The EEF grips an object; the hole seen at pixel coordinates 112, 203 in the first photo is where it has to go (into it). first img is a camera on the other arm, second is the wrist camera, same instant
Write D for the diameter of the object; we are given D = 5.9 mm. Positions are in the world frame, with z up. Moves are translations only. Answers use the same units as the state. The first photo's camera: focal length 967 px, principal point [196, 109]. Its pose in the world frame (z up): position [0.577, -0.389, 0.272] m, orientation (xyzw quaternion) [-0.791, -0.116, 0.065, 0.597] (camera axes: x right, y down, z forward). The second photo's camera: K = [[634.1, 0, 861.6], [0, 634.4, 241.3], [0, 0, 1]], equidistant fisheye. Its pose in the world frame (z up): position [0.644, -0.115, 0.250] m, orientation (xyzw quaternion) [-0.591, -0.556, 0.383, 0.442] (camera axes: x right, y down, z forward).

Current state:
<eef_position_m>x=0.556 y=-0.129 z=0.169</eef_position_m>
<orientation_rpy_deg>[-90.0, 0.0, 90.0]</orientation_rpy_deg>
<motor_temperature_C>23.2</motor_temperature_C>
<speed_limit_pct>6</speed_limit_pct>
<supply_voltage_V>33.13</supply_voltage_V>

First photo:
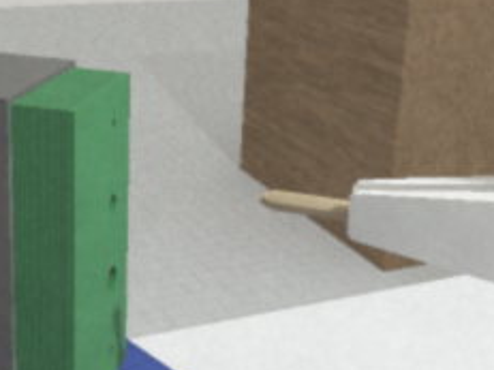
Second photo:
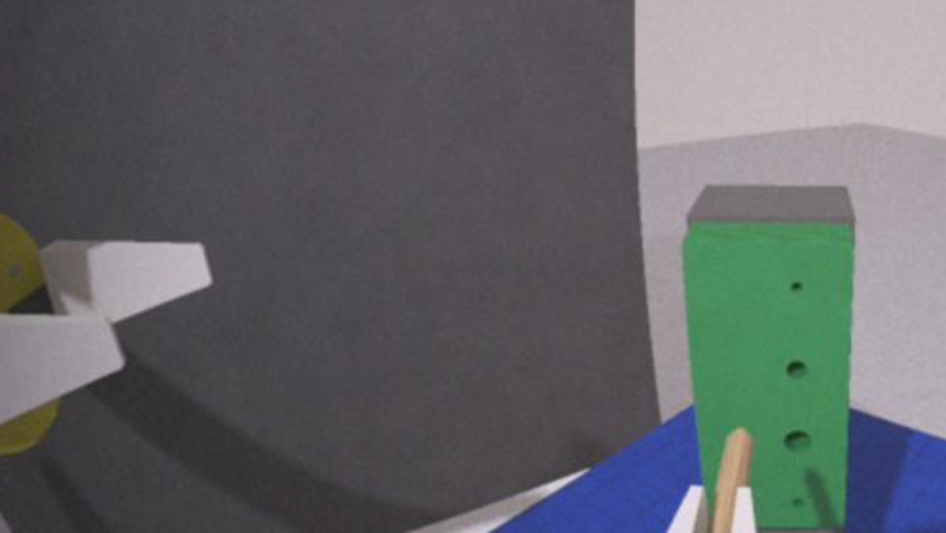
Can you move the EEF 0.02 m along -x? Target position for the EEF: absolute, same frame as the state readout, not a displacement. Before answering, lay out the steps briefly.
Now at x=0.556 y=-0.129 z=0.169
Move by x=-0.020 y=0.000 z=0.000
x: 0.556 - 0.020 = 0.536
y: -0.129 + 0.000 = -0.129
z: 0.169 + 0.000 = 0.169
Answer: x=0.536 y=-0.129 z=0.169
